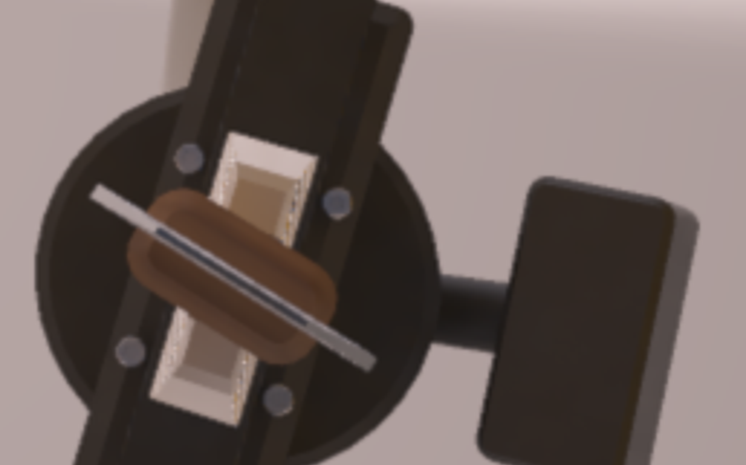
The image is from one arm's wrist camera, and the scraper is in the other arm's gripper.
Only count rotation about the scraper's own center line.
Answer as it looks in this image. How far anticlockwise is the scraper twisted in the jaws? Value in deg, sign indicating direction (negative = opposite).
-15
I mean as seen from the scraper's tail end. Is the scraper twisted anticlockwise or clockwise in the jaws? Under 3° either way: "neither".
Anticlockwise
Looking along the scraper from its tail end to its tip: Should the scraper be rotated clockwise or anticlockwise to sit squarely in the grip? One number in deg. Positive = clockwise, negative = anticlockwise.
15
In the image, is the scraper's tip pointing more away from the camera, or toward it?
Toward
